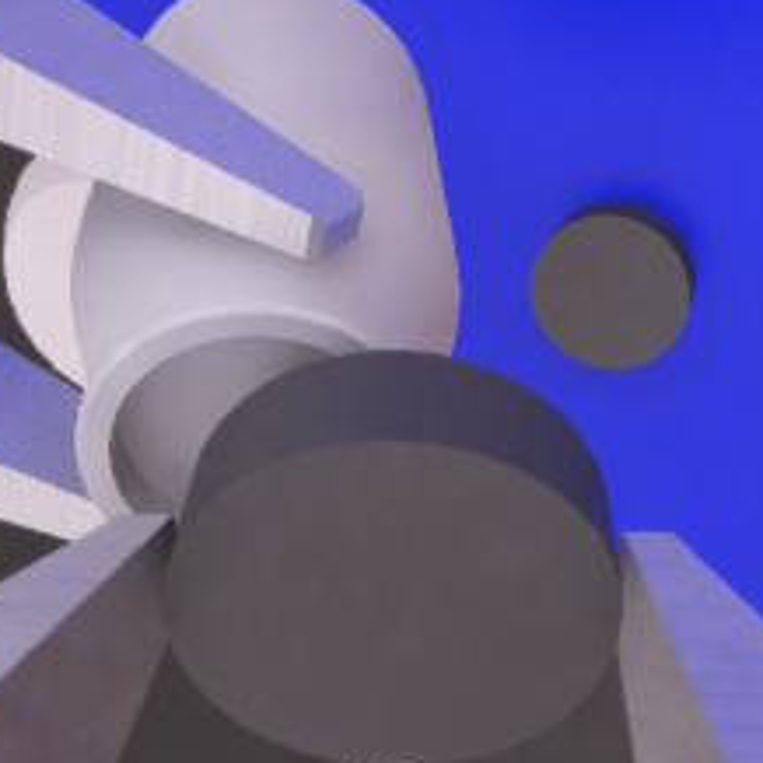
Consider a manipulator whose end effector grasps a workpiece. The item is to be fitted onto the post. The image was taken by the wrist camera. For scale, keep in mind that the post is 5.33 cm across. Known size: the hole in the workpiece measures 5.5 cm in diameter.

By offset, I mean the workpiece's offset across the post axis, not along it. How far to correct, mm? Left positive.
20 mm
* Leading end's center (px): (401, 525)
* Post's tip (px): (261, 461)
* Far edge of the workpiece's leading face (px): (396, 666)
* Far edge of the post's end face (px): (269, 585)
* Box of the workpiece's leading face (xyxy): [189, 349, 608, 666]
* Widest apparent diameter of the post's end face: 350 px
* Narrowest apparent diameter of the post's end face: 271 px
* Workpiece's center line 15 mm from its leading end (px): (396, 599)
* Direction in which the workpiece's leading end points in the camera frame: [-0.03, -0.63, 0.78]
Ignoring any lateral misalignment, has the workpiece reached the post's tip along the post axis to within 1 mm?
No
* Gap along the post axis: 16 mm
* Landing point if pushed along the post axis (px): (395, 457)
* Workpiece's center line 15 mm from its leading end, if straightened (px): (407, 599)
